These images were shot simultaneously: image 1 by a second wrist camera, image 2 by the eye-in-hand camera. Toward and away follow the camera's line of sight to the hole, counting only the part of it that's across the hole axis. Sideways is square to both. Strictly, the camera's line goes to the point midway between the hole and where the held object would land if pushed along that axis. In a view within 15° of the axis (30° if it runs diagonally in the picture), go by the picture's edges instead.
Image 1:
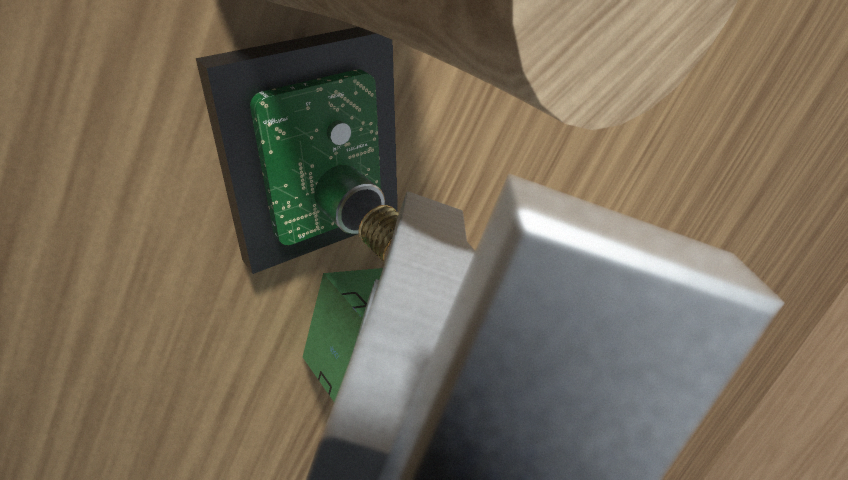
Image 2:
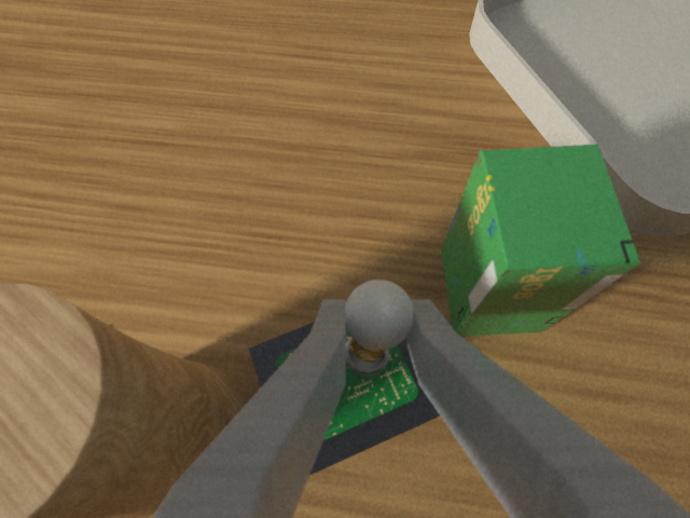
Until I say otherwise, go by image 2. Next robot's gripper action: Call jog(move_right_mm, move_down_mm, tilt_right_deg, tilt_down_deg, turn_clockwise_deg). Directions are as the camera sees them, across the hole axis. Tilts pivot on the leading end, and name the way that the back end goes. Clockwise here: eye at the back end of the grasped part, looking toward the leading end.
jog(0.0, 0.2, -6, 6, 0)
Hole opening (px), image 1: (361, 210)
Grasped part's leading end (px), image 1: (376, 222)
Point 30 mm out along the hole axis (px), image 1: (425, 267)
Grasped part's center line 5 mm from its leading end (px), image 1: (387, 233)
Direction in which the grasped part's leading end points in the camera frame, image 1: [-0.61, -0.58, 0.54]
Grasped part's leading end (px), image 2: (367, 345)
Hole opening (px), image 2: (367, 350)
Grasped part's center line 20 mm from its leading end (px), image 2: (376, 320)
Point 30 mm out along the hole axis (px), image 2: (369, 326)
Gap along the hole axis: 7.3 mm
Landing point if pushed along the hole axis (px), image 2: (367, 350)
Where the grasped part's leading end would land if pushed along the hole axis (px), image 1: (362, 210)
